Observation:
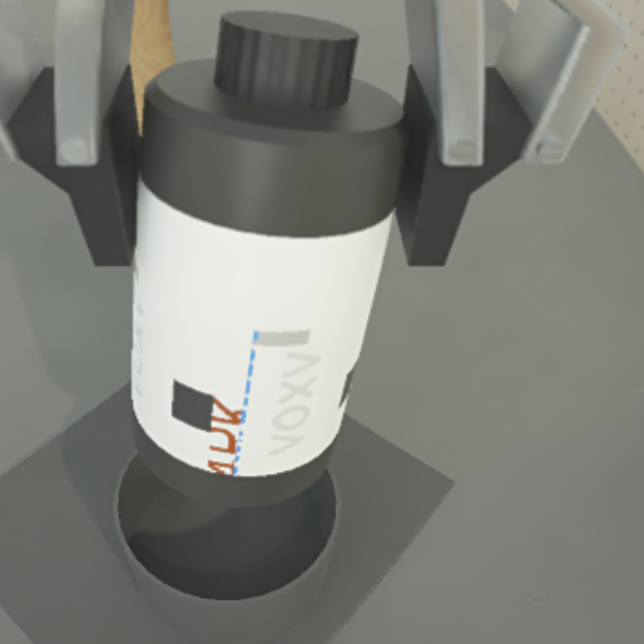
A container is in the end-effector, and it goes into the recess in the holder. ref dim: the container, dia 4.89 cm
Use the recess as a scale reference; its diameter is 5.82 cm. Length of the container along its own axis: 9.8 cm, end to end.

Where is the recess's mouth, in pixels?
(226, 499)
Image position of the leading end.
(232, 434)
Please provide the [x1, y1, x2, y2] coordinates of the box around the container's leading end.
[141, 375, 323, 505]
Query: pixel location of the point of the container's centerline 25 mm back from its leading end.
(243, 356)
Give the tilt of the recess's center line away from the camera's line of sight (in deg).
28
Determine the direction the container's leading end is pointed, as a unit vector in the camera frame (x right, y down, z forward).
[-0.13, 0.90, 0.42]
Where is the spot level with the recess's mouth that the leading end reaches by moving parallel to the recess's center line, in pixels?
(234, 479)
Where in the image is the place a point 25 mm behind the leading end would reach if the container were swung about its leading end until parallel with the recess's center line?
(231, 372)
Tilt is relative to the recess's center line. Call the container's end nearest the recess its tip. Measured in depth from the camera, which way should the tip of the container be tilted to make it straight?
Away from the camera
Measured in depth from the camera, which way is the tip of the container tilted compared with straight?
Toward the camera
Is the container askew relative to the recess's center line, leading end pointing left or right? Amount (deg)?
7° left
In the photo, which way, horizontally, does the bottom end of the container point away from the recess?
Left
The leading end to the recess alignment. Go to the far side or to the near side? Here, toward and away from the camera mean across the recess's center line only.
Near side
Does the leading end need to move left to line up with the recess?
Yes
